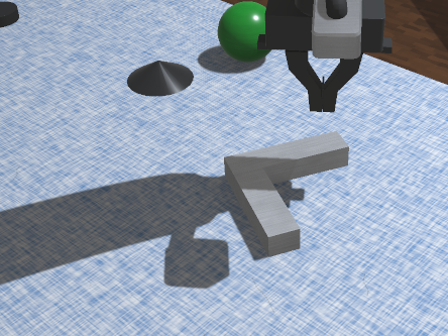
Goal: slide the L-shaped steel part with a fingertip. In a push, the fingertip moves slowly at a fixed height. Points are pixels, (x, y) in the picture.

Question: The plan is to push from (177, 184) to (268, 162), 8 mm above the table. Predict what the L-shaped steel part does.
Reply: It slides, and turns clockwise by about 35° (seen from above).
